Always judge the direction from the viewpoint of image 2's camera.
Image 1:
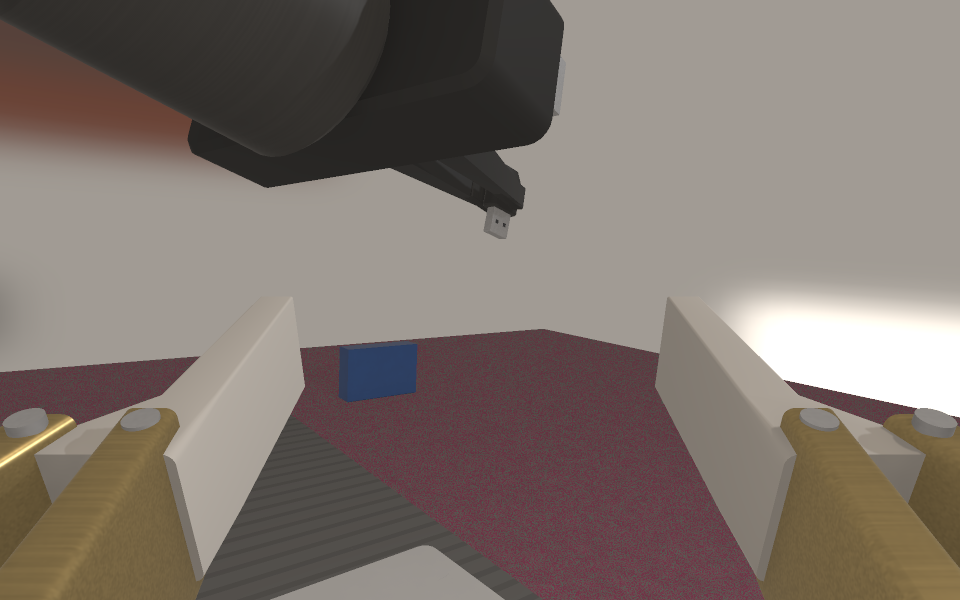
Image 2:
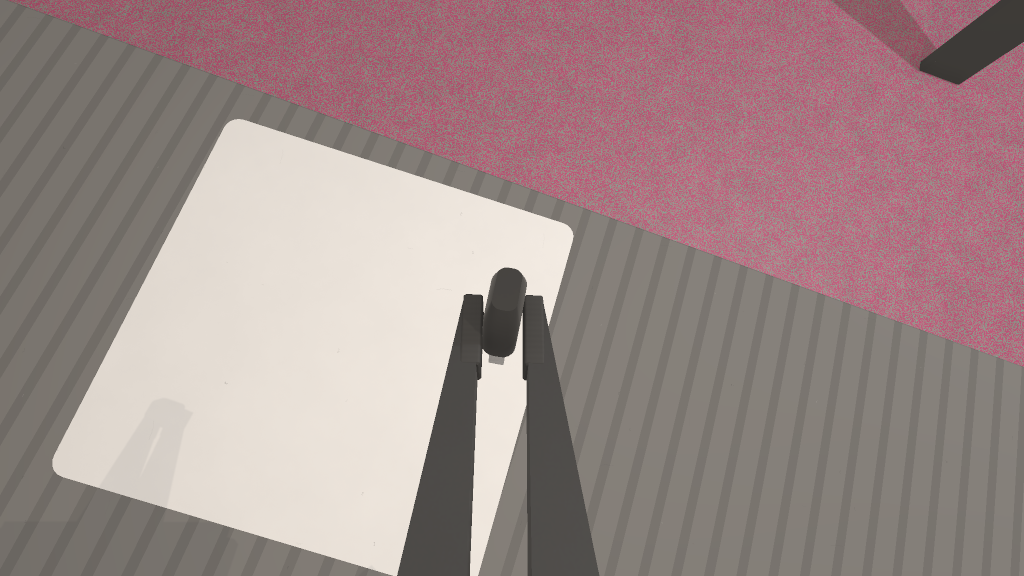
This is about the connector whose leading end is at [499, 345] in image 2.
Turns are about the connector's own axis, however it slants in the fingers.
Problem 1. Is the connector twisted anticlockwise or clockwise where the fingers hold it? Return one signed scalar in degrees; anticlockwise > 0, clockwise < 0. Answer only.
-9
